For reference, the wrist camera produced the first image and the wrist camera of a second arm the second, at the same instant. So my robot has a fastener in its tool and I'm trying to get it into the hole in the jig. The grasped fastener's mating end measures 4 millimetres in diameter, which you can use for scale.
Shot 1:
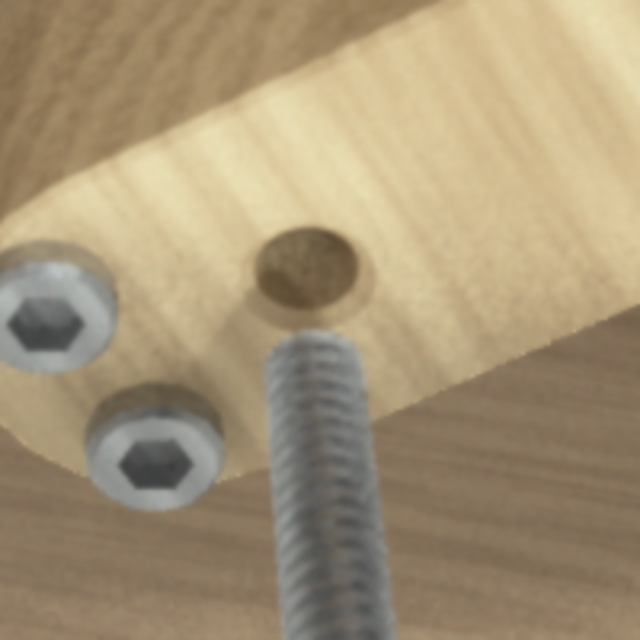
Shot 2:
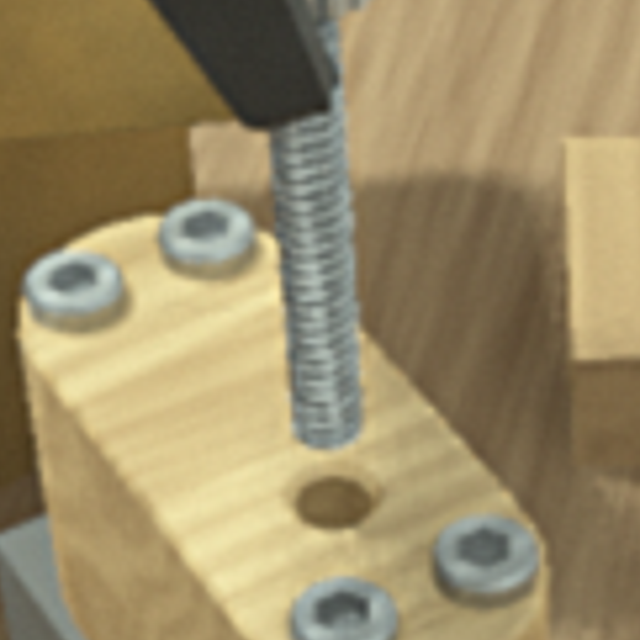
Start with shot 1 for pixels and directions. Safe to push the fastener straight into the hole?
Yes. It's lined up and straight, so slide it straight in.
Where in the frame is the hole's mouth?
(307, 279)
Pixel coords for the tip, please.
(313, 364)
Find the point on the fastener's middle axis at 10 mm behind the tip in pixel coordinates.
(331, 556)
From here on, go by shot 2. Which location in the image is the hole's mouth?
(332, 495)
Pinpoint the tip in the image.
(327, 429)
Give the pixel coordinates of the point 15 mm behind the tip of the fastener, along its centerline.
(312, 212)
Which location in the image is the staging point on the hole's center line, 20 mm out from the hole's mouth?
(313, 211)
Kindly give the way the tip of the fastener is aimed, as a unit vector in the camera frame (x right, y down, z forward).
[0.02, 0.70, 0.72]
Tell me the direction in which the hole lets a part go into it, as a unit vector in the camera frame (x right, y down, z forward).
[0.02, 0.70, 0.72]
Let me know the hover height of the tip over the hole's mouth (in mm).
5.0
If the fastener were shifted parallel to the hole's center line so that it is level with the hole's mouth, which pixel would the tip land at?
(332, 496)
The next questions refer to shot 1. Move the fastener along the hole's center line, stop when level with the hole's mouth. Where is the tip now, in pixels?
(305, 279)
